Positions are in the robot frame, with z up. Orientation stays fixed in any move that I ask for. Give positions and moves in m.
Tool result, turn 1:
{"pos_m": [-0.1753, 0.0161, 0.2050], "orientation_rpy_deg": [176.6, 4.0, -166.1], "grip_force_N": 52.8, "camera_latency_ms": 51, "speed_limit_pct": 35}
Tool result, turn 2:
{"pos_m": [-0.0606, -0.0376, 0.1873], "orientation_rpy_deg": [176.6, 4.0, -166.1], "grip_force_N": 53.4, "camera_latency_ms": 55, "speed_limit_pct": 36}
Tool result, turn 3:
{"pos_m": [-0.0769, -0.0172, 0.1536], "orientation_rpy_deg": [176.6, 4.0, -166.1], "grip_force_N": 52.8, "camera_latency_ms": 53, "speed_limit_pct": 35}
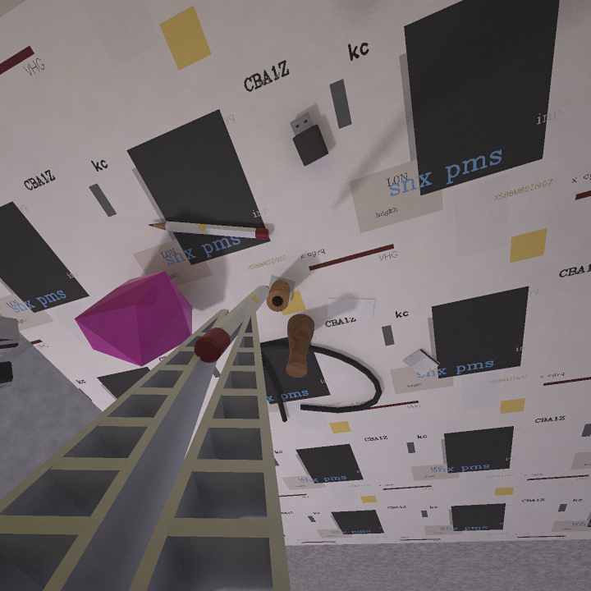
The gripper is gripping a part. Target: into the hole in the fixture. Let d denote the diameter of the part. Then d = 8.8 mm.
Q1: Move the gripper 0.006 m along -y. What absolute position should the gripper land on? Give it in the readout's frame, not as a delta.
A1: [-0.0769, -0.0232, 0.1536]

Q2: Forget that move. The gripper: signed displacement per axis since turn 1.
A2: [0.0984, -0.0333, -0.0514]
